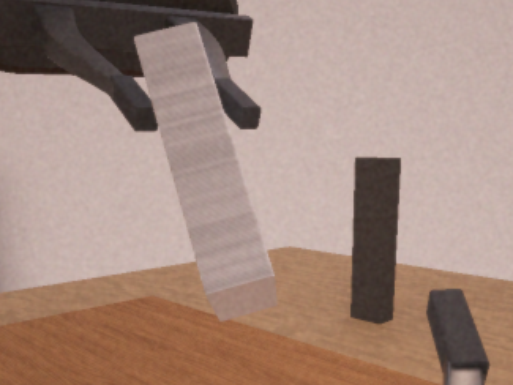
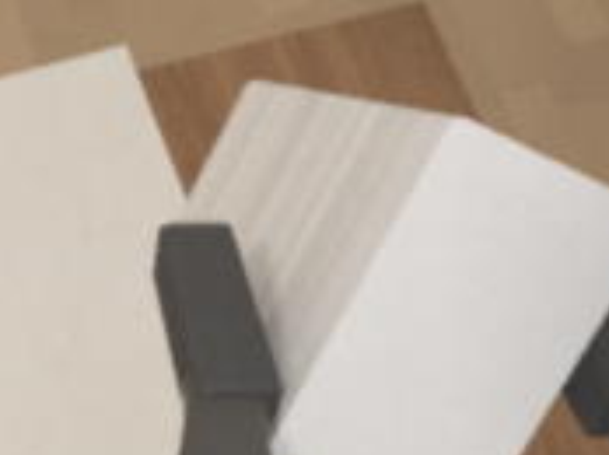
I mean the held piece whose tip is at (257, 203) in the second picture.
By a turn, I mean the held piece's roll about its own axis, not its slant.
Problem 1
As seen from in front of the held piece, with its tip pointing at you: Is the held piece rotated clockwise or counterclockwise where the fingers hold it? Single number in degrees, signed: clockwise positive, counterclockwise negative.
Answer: -26
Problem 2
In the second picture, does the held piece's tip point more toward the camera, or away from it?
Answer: away
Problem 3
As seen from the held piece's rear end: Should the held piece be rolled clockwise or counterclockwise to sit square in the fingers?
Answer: counterclockwise
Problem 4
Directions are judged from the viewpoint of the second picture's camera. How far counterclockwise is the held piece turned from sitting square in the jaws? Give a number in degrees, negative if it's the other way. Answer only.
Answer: -26
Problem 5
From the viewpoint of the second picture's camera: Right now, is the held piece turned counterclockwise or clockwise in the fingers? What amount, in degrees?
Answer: clockwise, 26°
